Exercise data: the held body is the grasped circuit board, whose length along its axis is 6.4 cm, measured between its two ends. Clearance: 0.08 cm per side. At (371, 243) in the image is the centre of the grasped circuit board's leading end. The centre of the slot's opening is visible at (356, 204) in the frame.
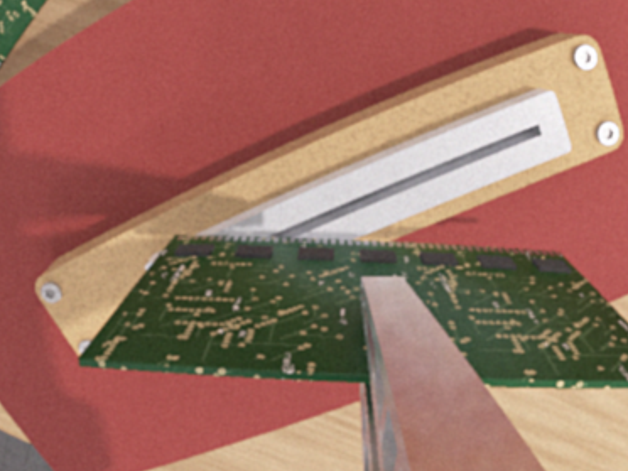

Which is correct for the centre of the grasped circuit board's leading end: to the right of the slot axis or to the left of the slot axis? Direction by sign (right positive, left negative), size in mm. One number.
1.3

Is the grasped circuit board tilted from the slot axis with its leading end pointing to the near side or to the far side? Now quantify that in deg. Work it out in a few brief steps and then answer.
If it were straight, the grasped circuit board would be seen about 22° from end-on
It's seen about 19° from end-on
Its back end leans 22 - 19 = 3° to the near side, so its leading end points to the far side
=> 3° to the far side

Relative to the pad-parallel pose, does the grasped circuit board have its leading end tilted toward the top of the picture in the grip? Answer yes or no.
No

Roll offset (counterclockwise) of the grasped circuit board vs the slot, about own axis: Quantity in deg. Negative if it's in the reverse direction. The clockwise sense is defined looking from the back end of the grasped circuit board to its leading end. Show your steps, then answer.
Across its leading end, its midline runs from (185, 237) to (549, 253)
Matched to the slot, that would run from (206, 311) to (543, 174)
So it's rolled about 26° clockwise
=> -26

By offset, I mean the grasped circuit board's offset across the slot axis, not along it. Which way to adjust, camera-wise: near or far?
Near.

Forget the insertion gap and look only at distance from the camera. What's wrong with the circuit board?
Too far from the camera.
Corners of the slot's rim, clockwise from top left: (180, 275), (534, 125), (538, 136), (185, 285)
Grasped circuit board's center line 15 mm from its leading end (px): (375, 264)
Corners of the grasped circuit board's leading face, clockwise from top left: (185, 234), (549, 250), (548, 256), (185, 240)
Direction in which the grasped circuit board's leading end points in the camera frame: [0.12, -0.42, 0.90]
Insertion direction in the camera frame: [0.09, -0.46, 0.88]
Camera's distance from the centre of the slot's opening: 14.4 cm
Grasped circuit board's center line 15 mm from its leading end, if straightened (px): (377, 267)
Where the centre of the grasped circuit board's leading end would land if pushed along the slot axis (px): (370, 240)
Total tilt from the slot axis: 3°
